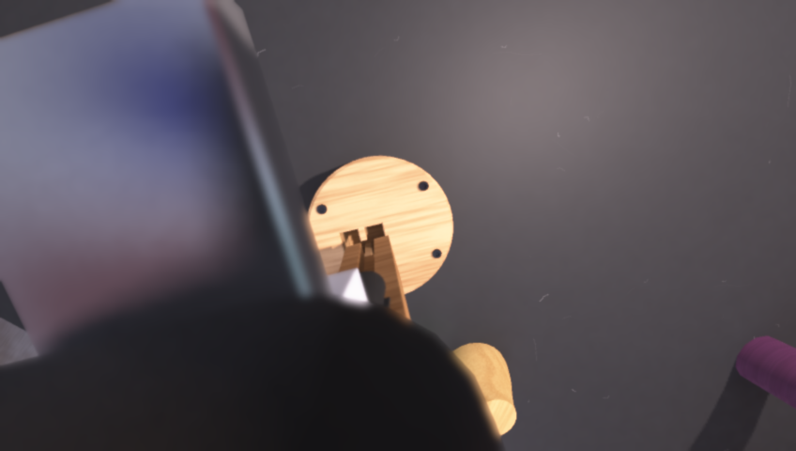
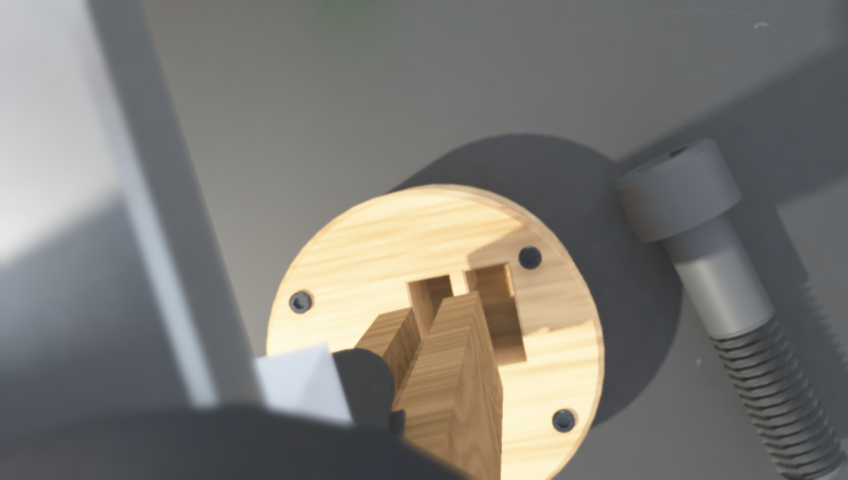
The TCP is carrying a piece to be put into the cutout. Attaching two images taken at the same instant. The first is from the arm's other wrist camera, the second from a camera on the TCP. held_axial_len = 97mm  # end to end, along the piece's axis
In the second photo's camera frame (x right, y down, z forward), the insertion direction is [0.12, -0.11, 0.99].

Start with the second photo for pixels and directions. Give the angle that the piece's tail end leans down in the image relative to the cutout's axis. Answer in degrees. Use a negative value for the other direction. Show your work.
Leading end at (440, 351)
50 mm back along its center line: (414, 432)
If it were straight, that would be at (412, 425)
The difference has a component of 6.1 px down in the image
At about 5.63 px/mm, that's 6.1 / 5.63 = 1.1 mm
Its tail end leans asin(1.1 / 50) = 1° that way, so its leading end points up in the image
Answer: 1
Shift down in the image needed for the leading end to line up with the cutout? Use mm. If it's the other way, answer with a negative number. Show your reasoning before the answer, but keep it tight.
Leading end at (440, 351), cutout at (467, 322)
Gap along the axis ≈ 27.4 mm
Pushed straight in, it lands at (450, 325)
Its miss has a component of 4.1 px down in the image
Scale that way ≈ 3.59 px/mm
Offset = 4.1 / 3.59 = 1.1 mm
Answer: -1.1
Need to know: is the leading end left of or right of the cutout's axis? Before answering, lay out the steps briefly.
Leading end at (440, 351), cutout at (467, 322)
Gap along the axis ≈ 27.4 mm
Pushed straight in, it lands at (450, 325)
Its miss has a component of 16.7 px left
Scale that way ≈ 3.65 px/mm
Offset = 16.7 / 3.65 = 4.6 mm
Answer: Left
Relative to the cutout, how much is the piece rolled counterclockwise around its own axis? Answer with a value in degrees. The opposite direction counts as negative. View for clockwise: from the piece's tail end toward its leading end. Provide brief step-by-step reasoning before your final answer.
Across its leading end, its midline runs from (392, 362) to (490, 340)
Matched to the cutout, that would run from (391, 360) to (491, 342)
So it's rolled about 3° counterclockwise
Answer: 3
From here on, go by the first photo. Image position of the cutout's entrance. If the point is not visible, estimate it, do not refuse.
(365, 248)
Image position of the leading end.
(373, 261)
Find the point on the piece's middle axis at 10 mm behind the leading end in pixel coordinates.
(373, 267)
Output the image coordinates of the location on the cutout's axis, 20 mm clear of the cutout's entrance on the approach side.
(365, 258)
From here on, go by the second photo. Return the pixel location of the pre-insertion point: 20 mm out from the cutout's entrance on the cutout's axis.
(462, 339)
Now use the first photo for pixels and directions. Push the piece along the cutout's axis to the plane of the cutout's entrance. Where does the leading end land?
(372, 246)
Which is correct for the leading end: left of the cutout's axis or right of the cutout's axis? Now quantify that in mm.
4.5 mm right
